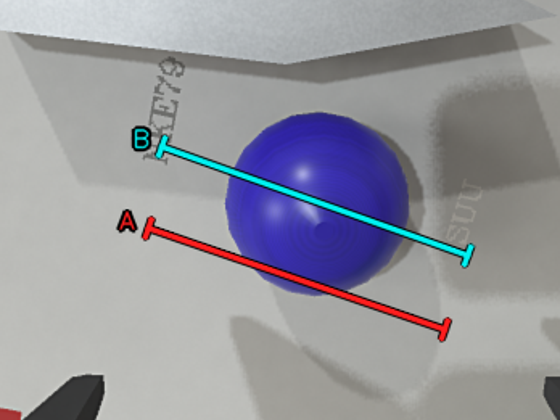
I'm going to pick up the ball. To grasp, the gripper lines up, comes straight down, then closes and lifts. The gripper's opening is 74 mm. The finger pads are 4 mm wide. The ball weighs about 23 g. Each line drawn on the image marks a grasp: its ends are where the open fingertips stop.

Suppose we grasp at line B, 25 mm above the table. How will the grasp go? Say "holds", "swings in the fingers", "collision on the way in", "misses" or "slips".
holds
